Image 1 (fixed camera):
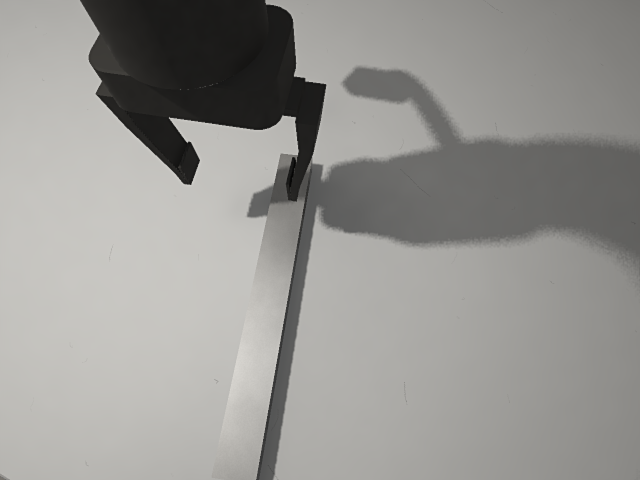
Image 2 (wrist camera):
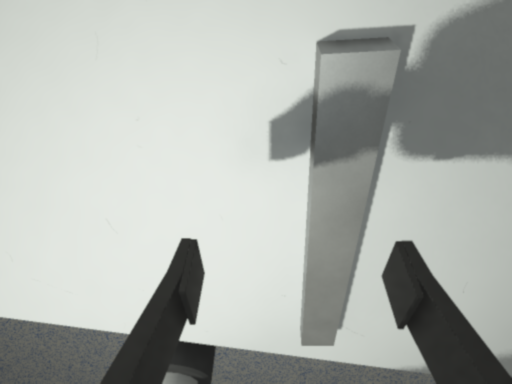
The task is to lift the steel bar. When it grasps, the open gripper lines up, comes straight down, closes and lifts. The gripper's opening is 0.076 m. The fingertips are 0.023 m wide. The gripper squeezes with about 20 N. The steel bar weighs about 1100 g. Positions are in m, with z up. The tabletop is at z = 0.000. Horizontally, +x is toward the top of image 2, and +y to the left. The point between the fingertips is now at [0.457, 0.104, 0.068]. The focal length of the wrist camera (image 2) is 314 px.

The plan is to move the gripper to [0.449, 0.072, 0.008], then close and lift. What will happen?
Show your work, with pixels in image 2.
Open fingertips: [275, 181] and [411, 182]
Their height above the table: 0.008 m
Way in: clear.
The fingers overlap it by 0.009 m from their tips.
Width at the pads: 0.030 m
Once gripped, the pads press on it head-on.
Weight: about 1100 g
Center of mass: [328, 250], 0.061 m horizontally from the middle of where it's gripped
That's more twist than the pads can resist.
Answer: It swings in the fingers, since they grip too far from its center of mass.

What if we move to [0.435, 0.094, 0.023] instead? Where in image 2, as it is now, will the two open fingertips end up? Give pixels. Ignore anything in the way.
[235, 216] and [371, 217]

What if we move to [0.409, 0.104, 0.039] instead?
[218, 266] and [350, 268]

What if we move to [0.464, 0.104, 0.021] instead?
[215, 172] and [365, 173]

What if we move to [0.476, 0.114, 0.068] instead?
[168, 224] and [373, 225]
